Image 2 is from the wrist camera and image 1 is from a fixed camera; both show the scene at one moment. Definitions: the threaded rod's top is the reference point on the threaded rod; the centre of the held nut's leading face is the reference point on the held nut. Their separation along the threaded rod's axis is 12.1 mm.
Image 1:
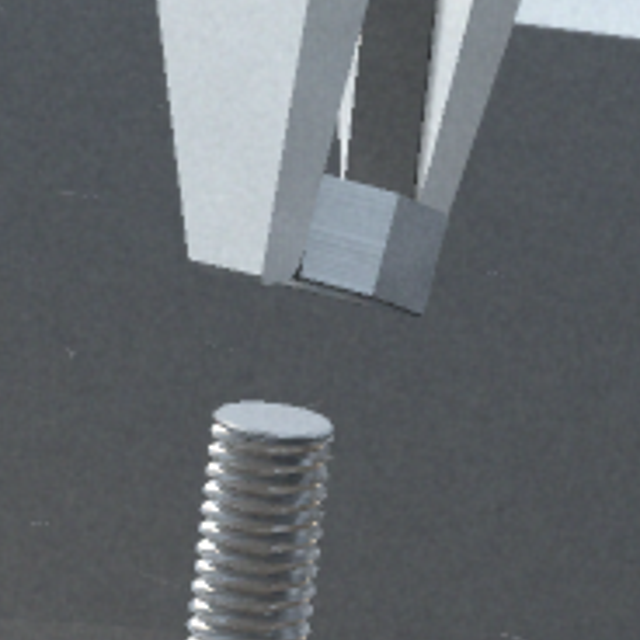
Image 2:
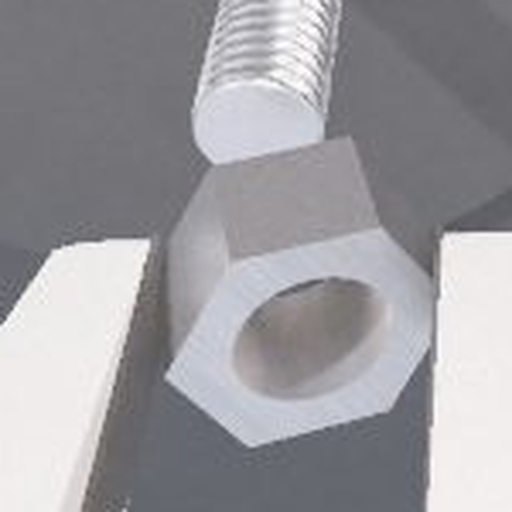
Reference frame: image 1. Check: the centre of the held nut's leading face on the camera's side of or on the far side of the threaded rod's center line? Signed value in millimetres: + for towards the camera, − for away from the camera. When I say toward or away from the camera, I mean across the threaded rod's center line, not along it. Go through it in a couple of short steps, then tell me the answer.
Image 1: leading end at [310, 287], threaded rod at [274, 418]
Image 2: leading end at [288, 239], threaded rod at [256, 132]
Let g be the gap along the axis, d the offset away from image 1's camera, and s the offset to the right in image 1
s ≈ 2.0 mm
In image 1 it looks 12.7 mm out along the axis: 0.97 g + 0.25 d = 12.7
In image 2 it looks 4.2 mm across the axis (right is positive): 0.75 d + 0.67 s = 4.2
Solving: g = 12.1 mm, d = 3.8 mm
Answer: -3.8
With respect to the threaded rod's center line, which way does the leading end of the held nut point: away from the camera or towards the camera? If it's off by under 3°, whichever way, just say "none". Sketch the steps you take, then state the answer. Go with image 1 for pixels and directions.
If it were straight, the held nut would be seen about 77° from end-on
It's seen about 93° from end-on
Its back end leans 93 - 77 = 16° away from the camera, so its leading end points towards the camera
Answer: towards
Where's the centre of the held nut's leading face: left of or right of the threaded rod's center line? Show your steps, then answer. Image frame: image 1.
Leading end at [310, 287], threaded rod at [274, 418]
Gap along the axis ≈ 12.1 mm
Pushed straight on, it lands at [295, 410]
Its miss has a component of 20.4 px right
Scale that way ≈ 10.41 px/mm
Offset = 20.4 / 10.41 = 2.0 mm
Answer: right
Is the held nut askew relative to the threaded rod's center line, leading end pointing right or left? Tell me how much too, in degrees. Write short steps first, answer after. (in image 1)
Leading end at [310, 287]
10 mm back along its center line: [337, 187]
If it were straight, that would be at [323, 186]
The difference has a component of 14.2 px right
At about 10.39 px/mm, that's 14.2 / 10.39 = 1.4 mm
Its back end leans asin(1.4 / 10) = 8° that way, so its leading end points left
Answer: 8° left
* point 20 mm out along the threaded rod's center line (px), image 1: [299, 213]
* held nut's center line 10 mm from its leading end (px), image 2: [313, 337]
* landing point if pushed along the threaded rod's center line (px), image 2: [304, 131]
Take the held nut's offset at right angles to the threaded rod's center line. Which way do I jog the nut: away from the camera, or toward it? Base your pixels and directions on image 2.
away
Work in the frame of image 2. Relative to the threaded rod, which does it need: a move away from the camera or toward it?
away
